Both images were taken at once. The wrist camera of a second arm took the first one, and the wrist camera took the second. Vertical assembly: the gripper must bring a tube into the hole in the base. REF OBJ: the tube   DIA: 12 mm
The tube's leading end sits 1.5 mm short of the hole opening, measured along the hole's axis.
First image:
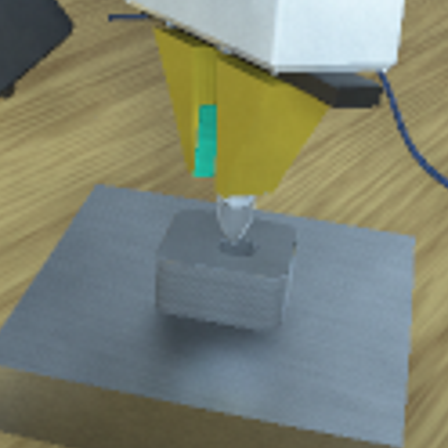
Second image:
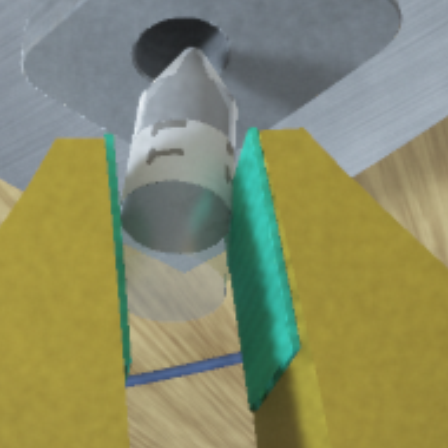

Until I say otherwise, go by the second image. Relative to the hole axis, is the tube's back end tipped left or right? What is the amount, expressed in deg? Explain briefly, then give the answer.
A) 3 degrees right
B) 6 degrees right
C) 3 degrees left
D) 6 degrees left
Tip at [193, 56]
30 mm back along its center line: [173, 231]
If it were straight, that would be at [203, 249]
The difference has a component of 29.4 px left
At about 9.43 px/mm, that's 29.4 / 9.43 = 3.1 mm
Its back end leans asin(3.1 / 30) = 6° that way, so its tip points right
Answer: D

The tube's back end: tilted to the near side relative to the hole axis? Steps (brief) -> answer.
If it were straight, the tube would be seen about 45° from end-on
It's seen about 38° from end-on
Its back end leans 45 - 38 = 7° to the near side, so its tip points to the far side
Answer: yes

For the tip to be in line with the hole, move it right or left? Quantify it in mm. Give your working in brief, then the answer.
Tip at [193, 56], hole at [181, 54]
Gap along the axis ≈ 1.5 mm
Pushed straight in, it lands at [192, 48]
Its miss has a component of 11.6 px right
Scale that way ≈ 7.5 px/mm
Offset = 11.6 / 7.5 = 1.5 mm
Answer: left, 1.5 mm

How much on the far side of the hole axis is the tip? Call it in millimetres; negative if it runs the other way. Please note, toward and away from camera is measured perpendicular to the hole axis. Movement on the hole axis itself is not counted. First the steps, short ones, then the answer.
The second image: tip at [193, 56], hole at [181, 54]
The first image: tip at [233, 241], hole at [237, 246]
Let g be the gap along the axis, d the offset away from the second image's camera, and s the offset to the right in the second image
s ≈ 1.5 mm
In the second image it looks 0.4 mm out along the axis: 0.7 g + 0.71 d - 0.01 s = 0.4
In the first image it looks -1.7 mm across the axis (right is positive): 0.76 d - 0.65 s = -1.7
Solving: g = 1.6 mm, d = -1.0 mm
Answer: -1.0

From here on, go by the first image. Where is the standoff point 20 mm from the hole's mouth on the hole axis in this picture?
[242, 193]

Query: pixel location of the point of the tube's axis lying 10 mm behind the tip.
[234, 217]

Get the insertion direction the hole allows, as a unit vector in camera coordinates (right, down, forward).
[0.02, 0.83, 0.55]

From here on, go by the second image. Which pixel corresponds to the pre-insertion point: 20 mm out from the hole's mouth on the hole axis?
[186, 172]

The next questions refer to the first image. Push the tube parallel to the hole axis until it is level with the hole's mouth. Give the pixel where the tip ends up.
[232, 245]
